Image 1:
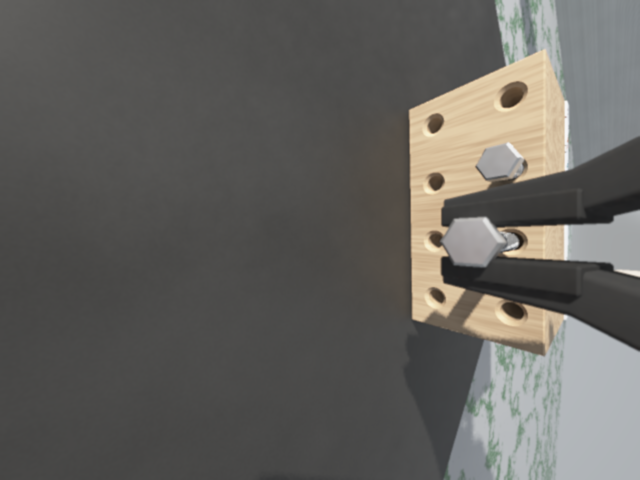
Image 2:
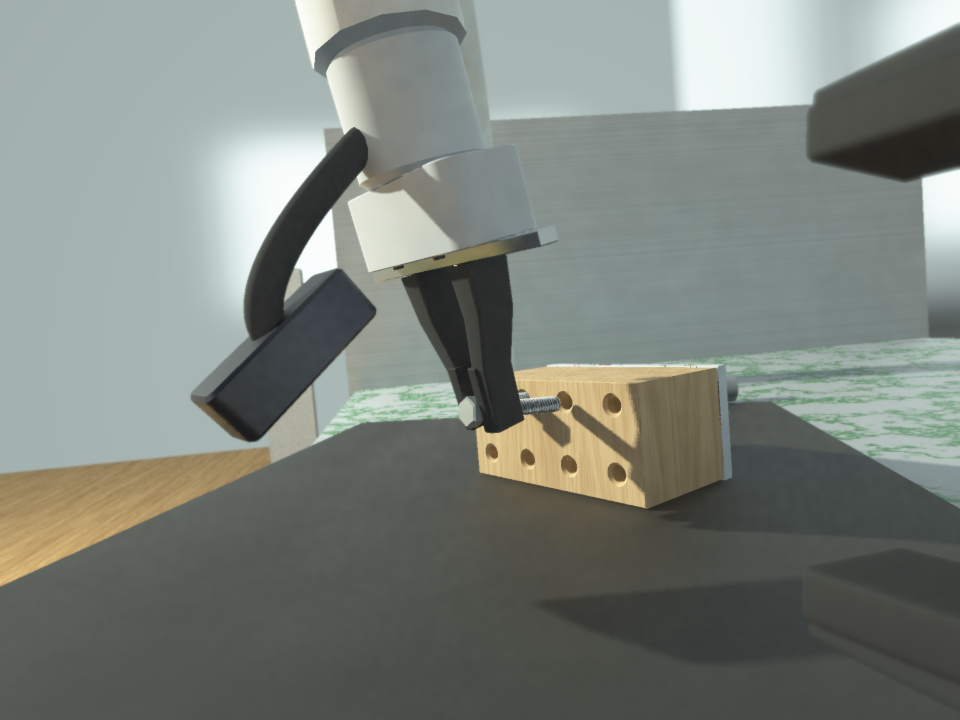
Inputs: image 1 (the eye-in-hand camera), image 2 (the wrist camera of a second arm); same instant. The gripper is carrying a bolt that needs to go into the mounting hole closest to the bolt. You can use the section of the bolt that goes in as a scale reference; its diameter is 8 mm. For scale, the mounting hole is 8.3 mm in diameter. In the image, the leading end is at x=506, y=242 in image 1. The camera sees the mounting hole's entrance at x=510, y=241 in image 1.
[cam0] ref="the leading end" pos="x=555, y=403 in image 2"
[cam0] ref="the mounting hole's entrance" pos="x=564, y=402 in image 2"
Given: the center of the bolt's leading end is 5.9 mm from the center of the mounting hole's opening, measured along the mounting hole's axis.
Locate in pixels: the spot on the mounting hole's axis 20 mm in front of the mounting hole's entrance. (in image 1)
x=496, y=244

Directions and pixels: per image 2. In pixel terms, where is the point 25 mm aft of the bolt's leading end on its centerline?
x=516, y=407

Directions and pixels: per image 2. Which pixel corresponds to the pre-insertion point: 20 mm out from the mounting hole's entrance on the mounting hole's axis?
x=535, y=408

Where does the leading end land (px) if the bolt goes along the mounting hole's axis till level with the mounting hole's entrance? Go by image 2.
x=564, y=402

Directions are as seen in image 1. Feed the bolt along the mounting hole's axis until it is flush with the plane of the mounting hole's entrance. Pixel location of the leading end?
x=510, y=241

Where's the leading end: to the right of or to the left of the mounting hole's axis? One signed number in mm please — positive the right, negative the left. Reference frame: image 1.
0

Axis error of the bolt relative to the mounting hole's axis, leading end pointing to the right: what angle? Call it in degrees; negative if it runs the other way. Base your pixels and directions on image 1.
-4

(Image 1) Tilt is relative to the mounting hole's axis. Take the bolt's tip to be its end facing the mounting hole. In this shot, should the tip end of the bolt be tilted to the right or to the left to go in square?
It should be tilted to the right.

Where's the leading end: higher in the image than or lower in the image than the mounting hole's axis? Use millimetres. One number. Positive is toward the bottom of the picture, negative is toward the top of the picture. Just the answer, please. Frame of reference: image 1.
0

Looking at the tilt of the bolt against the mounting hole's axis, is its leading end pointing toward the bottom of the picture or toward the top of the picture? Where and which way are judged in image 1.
down

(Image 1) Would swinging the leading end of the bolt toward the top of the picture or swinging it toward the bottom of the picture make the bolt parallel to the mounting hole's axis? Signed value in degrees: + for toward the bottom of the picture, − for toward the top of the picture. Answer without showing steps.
-3
